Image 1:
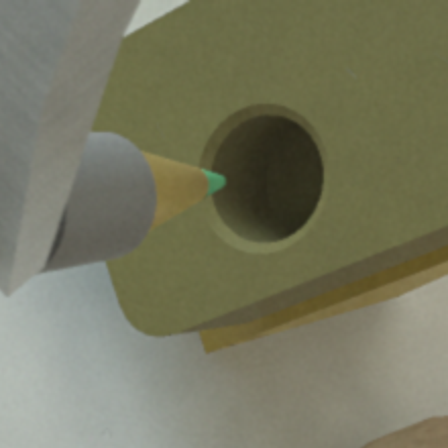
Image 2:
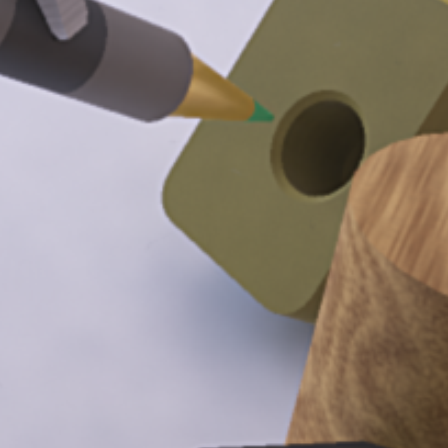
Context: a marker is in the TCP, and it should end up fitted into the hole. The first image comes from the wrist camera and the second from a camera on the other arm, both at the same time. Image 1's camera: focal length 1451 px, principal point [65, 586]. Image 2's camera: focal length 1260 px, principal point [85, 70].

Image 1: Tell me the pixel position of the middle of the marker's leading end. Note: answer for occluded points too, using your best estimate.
[220, 181]
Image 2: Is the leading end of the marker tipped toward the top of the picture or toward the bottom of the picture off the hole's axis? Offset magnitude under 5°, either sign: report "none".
none
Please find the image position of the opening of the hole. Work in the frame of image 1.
[261, 179]
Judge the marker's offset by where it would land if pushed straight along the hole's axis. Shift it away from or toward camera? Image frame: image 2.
Away
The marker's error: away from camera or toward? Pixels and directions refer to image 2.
Toward the camera.
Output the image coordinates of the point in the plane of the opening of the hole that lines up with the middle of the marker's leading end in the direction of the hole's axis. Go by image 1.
[270, 182]
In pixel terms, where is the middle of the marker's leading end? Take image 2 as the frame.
[270, 118]
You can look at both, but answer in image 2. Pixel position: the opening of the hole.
[317, 145]
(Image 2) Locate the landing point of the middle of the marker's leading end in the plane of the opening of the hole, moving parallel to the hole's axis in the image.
[324, 142]
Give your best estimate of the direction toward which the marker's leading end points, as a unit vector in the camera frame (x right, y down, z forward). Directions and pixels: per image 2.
[0.69, 0.24, 0.69]
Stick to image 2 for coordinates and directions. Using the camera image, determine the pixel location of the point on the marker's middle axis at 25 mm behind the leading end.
[183, 85]
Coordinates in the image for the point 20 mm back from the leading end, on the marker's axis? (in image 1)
[150, 190]
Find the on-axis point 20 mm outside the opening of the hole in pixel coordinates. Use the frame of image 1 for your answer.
[201, 178]
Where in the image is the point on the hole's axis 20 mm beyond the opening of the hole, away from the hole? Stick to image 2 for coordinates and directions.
[253, 117]
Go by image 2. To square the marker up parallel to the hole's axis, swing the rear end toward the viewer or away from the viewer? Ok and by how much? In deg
3° away
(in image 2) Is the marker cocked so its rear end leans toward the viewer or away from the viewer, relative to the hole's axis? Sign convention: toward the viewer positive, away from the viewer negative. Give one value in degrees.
+3
